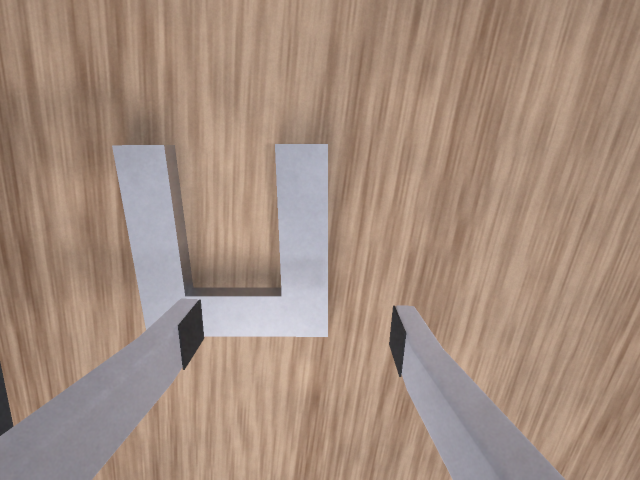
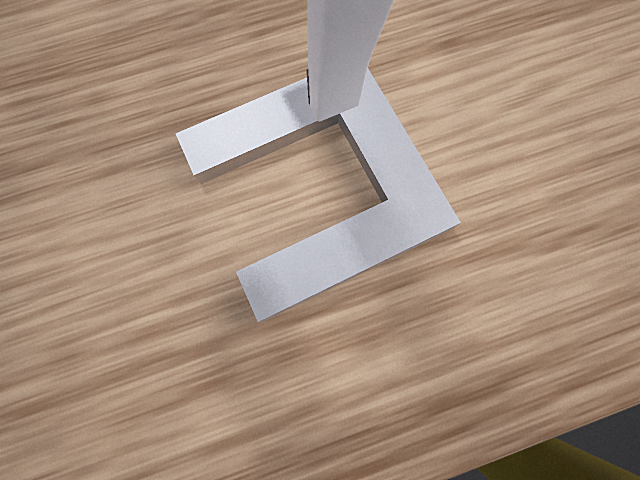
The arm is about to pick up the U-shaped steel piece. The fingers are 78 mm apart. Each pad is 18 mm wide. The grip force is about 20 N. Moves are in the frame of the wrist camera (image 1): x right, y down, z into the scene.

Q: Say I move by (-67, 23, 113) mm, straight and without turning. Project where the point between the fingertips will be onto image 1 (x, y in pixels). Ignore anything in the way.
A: (220, 315)

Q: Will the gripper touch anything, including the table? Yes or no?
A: Yes

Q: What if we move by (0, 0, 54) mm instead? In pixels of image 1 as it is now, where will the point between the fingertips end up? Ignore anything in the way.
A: (303, 297)

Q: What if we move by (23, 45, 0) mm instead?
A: (351, 430)

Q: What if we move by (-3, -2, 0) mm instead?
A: (290, 318)

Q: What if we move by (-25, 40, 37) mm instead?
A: (253, 378)

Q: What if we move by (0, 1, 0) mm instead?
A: (296, 324)

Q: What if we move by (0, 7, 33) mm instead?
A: (301, 319)

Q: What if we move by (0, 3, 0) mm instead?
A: (296, 328)
